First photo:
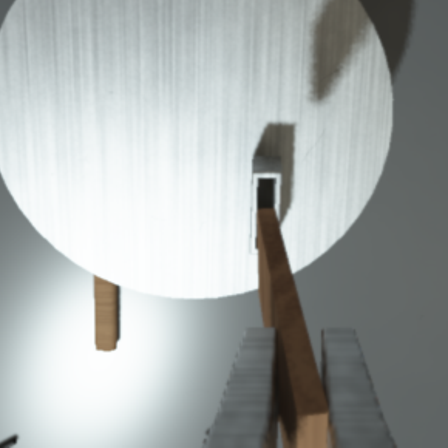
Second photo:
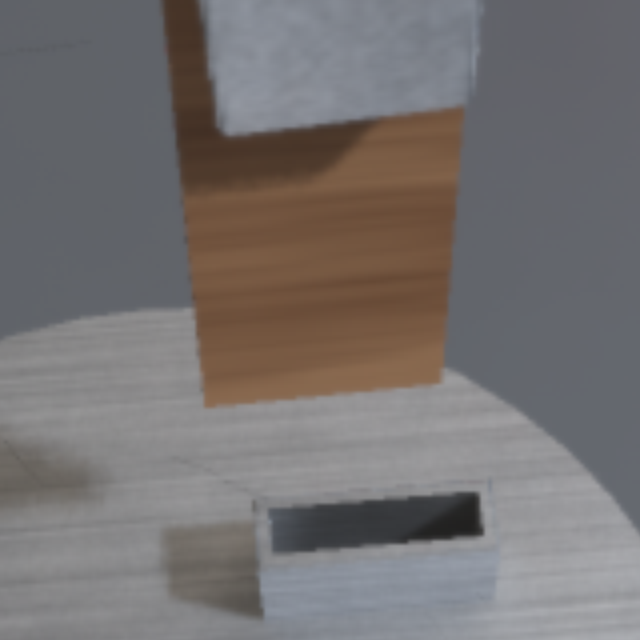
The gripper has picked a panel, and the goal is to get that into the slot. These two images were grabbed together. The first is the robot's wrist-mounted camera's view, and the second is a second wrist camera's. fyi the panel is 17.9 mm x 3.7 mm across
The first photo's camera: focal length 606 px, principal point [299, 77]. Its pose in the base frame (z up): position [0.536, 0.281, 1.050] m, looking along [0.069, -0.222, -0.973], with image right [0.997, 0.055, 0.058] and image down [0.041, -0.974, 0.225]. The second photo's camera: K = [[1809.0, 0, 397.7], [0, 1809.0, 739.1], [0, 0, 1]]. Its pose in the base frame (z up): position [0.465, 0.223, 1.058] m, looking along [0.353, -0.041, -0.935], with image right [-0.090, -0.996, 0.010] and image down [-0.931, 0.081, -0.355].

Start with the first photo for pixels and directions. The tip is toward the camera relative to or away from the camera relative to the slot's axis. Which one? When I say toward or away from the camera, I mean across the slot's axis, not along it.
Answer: toward
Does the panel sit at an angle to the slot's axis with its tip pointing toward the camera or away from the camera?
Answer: toward
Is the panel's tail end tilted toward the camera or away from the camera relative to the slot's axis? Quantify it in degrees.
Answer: 2° away
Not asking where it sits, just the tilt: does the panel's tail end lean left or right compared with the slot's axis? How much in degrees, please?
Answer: 6° right
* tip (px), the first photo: [266, 249]
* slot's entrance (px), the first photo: [265, 214]
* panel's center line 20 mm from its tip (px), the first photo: [279, 311]
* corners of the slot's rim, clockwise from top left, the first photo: [257, 177], [276, 177], [273, 249], [254, 249]
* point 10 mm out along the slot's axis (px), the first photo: [265, 234]
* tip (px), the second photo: [320, 378]
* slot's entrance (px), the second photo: [375, 522]
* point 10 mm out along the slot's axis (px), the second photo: [375, 466]
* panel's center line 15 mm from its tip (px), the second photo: [319, 239]
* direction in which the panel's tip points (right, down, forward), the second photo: [-0.03, 0.45, 0.89]
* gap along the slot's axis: 24.2 mm
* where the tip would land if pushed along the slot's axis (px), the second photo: [329, 527]
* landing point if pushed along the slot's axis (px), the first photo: [265, 198]
